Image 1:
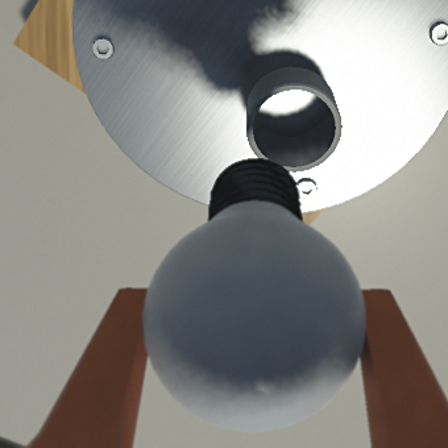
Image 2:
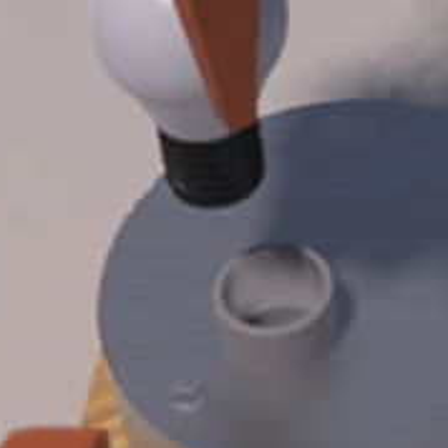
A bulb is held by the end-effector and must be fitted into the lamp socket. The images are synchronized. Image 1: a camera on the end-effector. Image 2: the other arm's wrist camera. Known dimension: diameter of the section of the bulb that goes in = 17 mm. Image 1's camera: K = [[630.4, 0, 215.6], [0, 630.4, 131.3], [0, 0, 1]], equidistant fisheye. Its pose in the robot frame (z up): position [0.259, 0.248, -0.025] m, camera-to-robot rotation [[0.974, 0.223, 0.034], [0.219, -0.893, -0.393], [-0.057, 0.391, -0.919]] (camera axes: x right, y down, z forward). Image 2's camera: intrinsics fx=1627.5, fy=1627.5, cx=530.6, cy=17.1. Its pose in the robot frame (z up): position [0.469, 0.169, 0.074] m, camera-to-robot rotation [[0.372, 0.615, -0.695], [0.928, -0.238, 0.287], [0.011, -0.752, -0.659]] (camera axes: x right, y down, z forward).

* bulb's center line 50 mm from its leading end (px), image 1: (253, 394)
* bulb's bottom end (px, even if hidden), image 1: (255, 196)
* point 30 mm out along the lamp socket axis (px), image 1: (303, 196)
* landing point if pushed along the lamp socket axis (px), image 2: (232, 265)
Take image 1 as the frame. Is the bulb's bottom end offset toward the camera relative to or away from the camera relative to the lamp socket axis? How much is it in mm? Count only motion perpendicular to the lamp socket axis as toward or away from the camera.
away, 2.9 mm
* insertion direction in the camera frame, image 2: [-0.01, 0.75, 0.66]
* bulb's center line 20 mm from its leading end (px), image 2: (202, 90)
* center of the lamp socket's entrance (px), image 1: (294, 129)
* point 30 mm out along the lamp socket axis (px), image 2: (256, 169)
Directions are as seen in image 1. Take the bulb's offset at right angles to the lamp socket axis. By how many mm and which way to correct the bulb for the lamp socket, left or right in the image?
8.8 mm right
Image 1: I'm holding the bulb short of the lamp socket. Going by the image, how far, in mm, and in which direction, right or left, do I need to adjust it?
8.8 mm, right
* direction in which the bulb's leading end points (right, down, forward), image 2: [-0.01, 0.75, 0.66]
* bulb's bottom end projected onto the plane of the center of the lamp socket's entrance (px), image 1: (255, 144)
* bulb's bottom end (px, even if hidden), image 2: (216, 175)
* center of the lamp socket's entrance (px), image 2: (273, 286)
